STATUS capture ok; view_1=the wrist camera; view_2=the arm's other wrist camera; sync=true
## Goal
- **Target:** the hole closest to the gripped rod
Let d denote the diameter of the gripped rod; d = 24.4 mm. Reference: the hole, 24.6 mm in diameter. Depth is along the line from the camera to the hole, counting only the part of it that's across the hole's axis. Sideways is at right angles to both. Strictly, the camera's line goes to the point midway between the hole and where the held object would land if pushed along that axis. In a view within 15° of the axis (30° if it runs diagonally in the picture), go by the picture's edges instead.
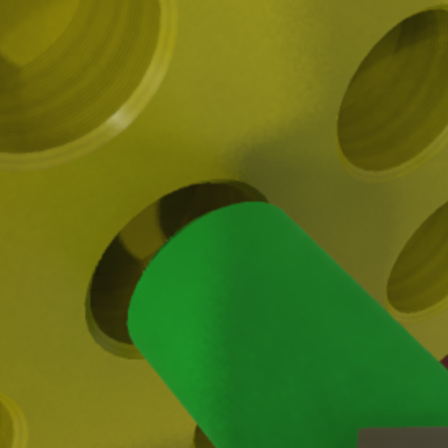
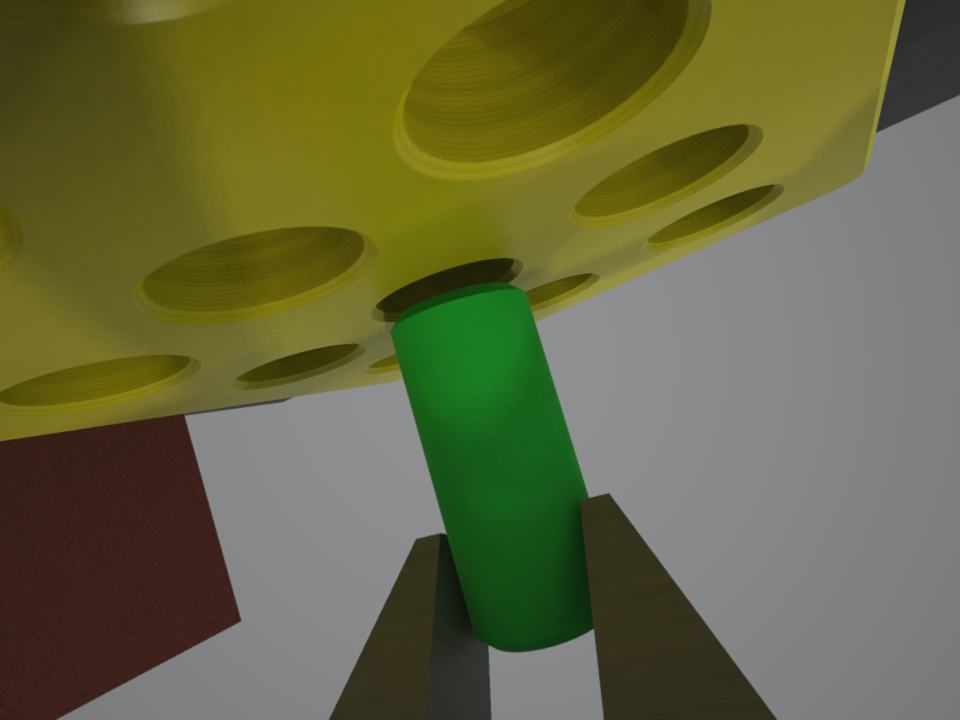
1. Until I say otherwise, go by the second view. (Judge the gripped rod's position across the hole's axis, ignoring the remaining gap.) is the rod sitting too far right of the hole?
yes

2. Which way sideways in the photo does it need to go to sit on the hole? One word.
left

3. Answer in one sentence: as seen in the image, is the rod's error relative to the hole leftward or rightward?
Its error is rightward.

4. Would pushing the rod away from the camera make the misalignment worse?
Yes

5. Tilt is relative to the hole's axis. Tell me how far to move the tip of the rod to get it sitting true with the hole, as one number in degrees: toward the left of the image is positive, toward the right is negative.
3°
